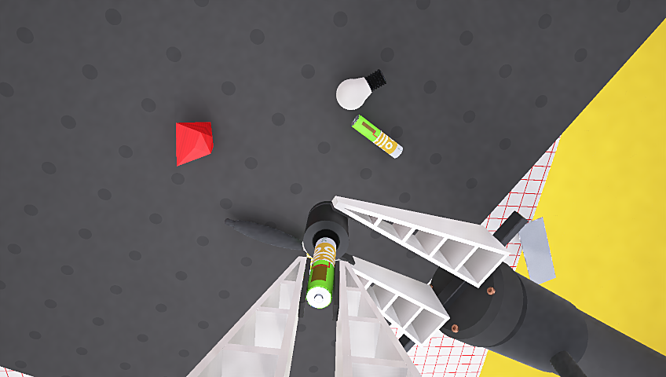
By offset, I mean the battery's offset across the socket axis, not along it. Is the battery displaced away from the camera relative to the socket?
Yes
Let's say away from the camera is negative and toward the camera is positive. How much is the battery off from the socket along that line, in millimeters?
-1.6 mm
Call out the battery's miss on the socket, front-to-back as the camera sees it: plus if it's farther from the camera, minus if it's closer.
+1.6 mm
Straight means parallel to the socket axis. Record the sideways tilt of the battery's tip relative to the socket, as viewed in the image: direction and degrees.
Right, 2°
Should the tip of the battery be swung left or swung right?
It should be swung left.
